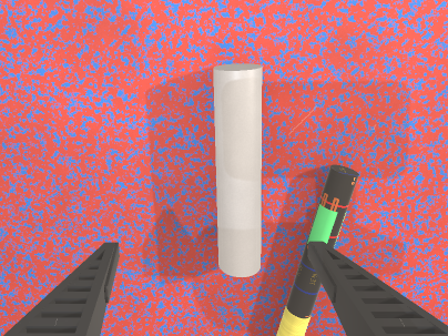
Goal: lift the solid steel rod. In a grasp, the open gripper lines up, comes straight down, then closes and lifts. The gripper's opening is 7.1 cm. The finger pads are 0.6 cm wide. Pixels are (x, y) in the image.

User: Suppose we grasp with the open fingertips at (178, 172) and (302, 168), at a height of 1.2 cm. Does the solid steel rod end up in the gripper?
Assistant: Yes.
